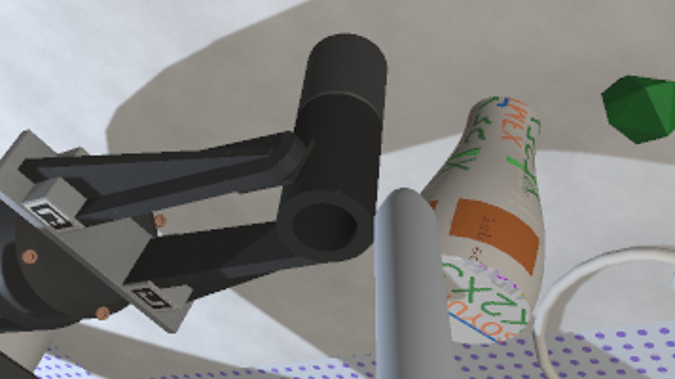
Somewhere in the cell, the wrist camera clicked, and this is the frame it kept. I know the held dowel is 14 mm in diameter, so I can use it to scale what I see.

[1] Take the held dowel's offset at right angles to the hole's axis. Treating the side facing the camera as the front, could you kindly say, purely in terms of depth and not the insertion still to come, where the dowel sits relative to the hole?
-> In front of it
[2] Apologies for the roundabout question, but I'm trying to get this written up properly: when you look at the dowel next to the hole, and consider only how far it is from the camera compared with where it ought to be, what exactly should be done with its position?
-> Move it farther from the camera
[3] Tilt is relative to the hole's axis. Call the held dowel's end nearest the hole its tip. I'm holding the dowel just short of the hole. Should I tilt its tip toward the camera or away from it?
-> Toward the camera.
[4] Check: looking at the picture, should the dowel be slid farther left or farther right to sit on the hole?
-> Farther left
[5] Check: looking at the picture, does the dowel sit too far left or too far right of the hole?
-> Too far right
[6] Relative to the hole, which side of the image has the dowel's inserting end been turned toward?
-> Left
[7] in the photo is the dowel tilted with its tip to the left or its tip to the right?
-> left
